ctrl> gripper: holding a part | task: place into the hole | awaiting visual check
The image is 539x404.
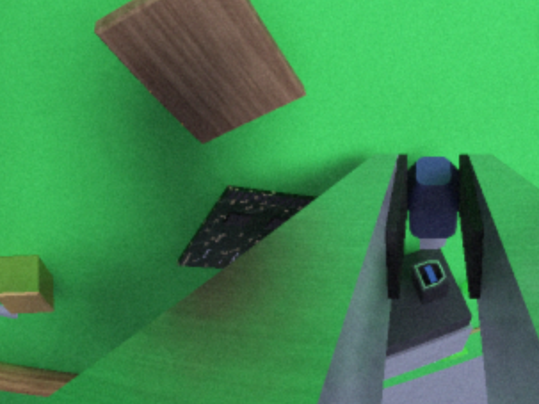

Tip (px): (432, 237)
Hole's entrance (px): (431, 273)
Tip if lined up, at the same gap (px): (435, 226)
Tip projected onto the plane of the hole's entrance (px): (428, 282)
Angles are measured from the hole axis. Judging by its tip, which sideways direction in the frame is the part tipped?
Right
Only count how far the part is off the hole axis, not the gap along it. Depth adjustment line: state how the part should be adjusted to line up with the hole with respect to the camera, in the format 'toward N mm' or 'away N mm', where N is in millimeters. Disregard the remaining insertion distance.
away 3.6 mm
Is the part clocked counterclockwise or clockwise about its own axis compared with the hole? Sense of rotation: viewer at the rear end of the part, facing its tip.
Clockwise
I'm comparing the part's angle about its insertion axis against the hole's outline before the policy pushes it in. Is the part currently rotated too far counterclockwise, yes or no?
No.
